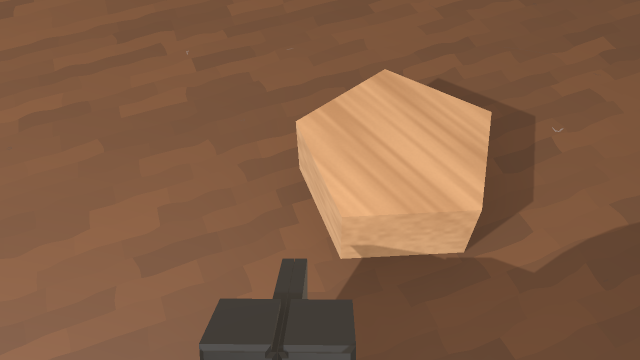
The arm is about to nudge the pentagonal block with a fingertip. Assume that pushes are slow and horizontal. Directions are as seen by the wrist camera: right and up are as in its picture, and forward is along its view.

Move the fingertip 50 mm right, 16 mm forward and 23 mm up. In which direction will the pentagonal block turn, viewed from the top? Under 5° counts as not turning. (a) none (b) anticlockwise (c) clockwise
b

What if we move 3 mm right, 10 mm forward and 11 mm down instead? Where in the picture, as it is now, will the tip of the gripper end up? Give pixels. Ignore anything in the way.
(308, 323)

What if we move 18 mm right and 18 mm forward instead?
(356, 280)
